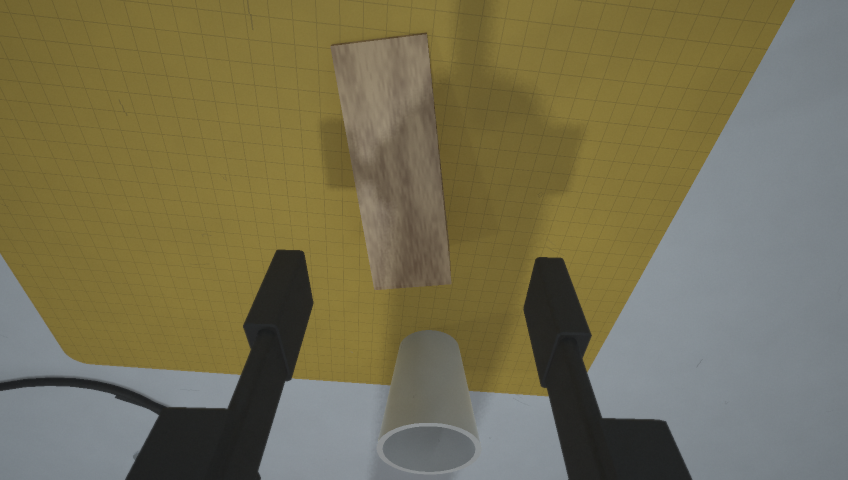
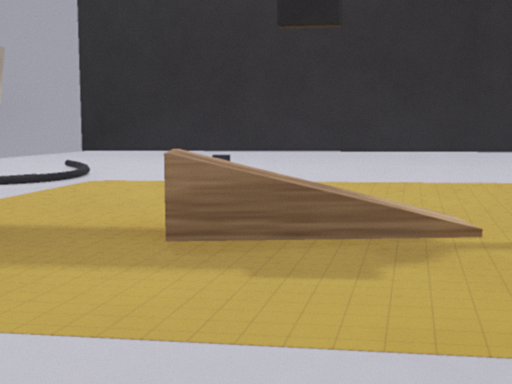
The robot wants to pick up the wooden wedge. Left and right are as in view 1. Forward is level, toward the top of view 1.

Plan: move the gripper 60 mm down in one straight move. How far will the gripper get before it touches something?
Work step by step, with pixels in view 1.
Path of the gripper's tip: (419, 281) to (421, 193)
Height above the table: 81 mm to 21 mm
Nothing is in the way.
Answer: All the way

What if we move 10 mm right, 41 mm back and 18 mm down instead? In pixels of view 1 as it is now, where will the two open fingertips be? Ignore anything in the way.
(354, 319) and (529, 323)

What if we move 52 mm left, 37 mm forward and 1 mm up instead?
(115, 190) and (374, 198)

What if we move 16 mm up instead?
(298, 312) and (537, 319)

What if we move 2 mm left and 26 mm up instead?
(285, 336) and (538, 343)
